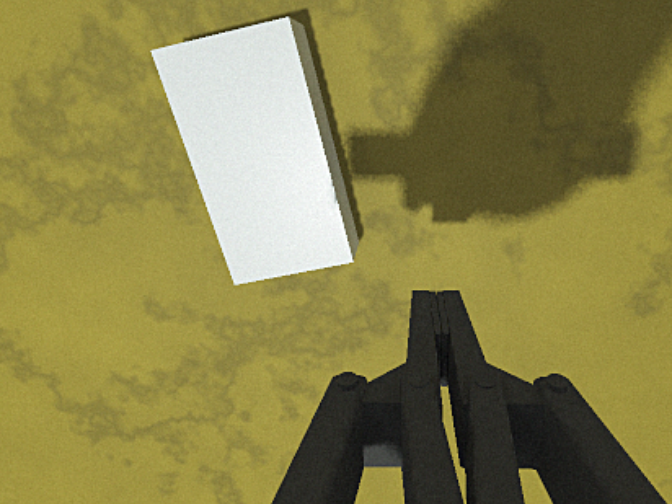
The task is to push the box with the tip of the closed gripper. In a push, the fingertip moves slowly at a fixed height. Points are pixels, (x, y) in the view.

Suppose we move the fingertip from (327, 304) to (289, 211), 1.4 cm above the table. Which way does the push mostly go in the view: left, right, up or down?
up

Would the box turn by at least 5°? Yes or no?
No
